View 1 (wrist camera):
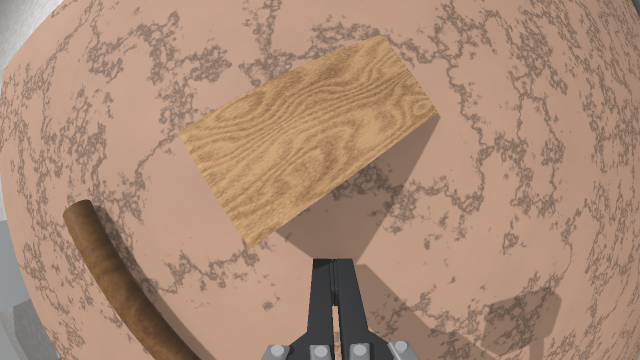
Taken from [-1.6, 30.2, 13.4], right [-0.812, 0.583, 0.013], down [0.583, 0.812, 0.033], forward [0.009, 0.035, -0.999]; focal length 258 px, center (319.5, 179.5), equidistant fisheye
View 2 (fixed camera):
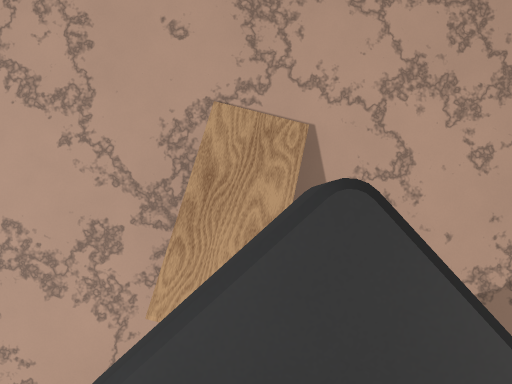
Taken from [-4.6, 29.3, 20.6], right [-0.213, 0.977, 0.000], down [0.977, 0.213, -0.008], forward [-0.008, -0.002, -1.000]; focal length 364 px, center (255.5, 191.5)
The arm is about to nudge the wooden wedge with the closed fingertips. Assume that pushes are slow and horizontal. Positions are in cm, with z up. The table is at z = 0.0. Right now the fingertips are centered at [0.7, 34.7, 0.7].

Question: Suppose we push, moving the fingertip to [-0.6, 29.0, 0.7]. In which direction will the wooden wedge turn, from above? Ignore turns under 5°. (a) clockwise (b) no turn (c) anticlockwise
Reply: a
